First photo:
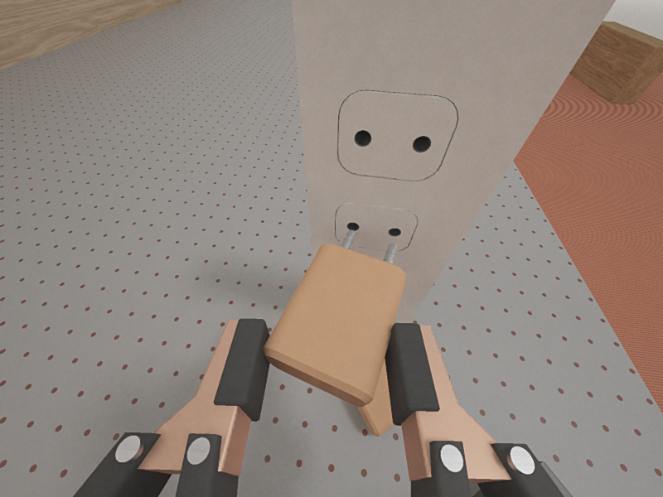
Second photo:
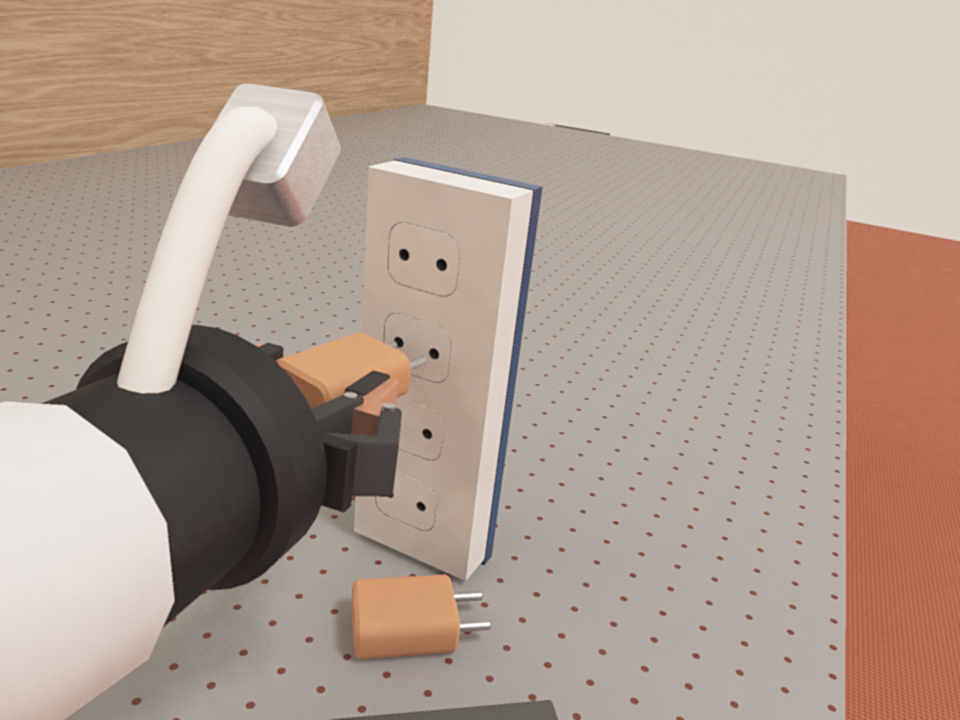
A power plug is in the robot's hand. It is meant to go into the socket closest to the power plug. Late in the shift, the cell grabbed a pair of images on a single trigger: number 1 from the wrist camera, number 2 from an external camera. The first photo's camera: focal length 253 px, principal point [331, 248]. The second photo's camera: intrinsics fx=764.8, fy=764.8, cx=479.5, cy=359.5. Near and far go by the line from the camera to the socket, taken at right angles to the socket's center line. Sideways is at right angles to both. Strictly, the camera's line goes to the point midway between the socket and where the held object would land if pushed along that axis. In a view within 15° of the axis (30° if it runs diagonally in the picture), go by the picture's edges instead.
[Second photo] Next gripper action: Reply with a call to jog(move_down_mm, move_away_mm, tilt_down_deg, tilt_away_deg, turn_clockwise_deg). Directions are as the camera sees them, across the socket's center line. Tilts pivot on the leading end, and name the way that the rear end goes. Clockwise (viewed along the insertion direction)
jog(0.0, -0.1, 8, -10, 0)
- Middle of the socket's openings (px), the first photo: [373, 229]
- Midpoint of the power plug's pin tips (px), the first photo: [372, 239]
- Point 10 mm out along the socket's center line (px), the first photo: [372, 246]
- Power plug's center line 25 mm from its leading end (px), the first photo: [353, 284]
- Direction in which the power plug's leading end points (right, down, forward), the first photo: [0.39, -0.73, 0.56]
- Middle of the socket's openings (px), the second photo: [416, 348]
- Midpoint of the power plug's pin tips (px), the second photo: [409, 352]
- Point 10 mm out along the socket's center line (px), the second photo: [404, 355]
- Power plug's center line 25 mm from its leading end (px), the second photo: [367, 368]
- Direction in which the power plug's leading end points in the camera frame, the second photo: [0.65, -0.28, 0.71]
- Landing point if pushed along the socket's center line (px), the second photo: [416, 348]
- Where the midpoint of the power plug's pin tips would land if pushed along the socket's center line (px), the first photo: [373, 229]
